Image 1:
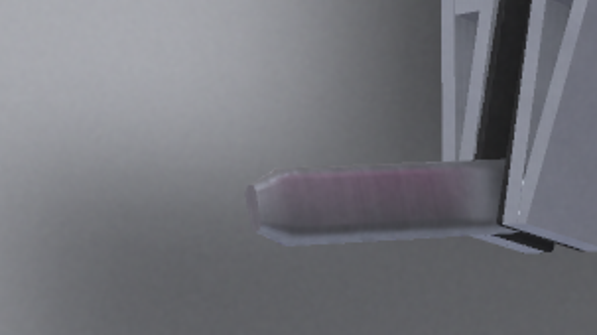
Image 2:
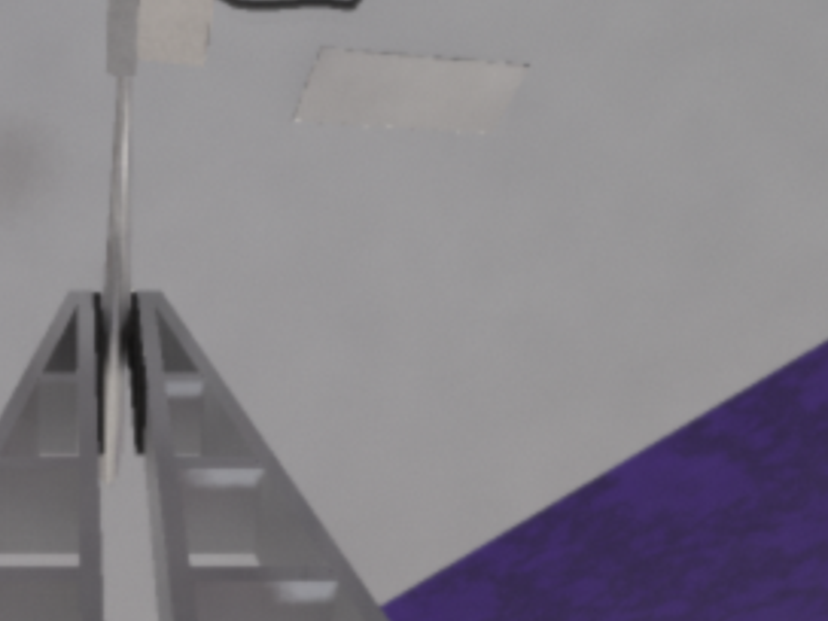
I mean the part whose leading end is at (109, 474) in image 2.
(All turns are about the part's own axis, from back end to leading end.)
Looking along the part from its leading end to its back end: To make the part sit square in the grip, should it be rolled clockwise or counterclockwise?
clockwise
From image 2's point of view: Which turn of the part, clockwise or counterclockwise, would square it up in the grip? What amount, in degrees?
counterclockwise, 11°
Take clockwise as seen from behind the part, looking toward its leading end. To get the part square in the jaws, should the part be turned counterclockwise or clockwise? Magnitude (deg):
counterclockwise, 11°
